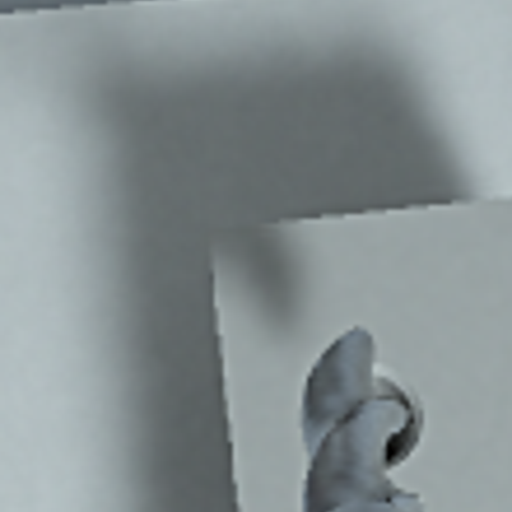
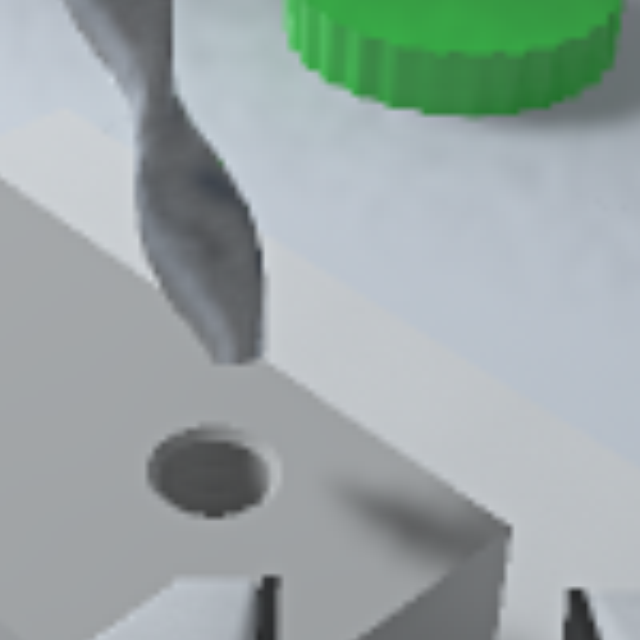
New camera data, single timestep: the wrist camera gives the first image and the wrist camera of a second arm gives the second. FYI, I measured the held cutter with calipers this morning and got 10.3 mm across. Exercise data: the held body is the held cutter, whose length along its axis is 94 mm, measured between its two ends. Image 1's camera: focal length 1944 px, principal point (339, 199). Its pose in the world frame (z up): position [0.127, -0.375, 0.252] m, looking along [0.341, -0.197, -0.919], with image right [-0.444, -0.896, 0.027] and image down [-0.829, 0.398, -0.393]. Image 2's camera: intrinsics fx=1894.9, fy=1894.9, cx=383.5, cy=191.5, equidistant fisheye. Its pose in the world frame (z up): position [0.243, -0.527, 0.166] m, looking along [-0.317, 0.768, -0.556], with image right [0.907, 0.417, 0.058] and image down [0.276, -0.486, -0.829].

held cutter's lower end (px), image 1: (349, 373)
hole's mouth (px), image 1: (365, 417)
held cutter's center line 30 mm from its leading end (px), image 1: (359, 468)
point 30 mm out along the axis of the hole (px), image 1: (377, 326)
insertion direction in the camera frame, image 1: [-0.03, 0.39, 0.92]
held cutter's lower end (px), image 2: (238, 355)
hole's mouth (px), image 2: (214, 470)
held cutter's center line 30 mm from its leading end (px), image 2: (133, 38)
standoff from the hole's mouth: 13.4 mm
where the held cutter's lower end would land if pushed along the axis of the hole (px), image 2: (237, 465)
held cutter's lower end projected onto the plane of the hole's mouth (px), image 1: (345, 411)
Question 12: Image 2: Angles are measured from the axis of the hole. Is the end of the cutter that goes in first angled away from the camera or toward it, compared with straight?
toward
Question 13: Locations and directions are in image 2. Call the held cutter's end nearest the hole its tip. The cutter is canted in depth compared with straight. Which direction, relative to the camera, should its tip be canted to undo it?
Away from the camera
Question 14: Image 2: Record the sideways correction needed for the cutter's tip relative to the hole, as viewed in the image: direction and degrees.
Left, 19.2°
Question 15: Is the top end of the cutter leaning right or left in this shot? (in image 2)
Left.
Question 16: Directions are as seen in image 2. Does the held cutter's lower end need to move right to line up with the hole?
no
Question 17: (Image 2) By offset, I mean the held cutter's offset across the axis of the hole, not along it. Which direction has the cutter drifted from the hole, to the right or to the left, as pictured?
It has drifted to the right.
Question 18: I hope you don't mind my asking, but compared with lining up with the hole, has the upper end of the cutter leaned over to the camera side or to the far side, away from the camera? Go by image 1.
Camera side
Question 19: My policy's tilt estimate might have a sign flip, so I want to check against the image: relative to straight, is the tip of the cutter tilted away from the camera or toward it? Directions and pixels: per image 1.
The tip is tilted away from the camera.
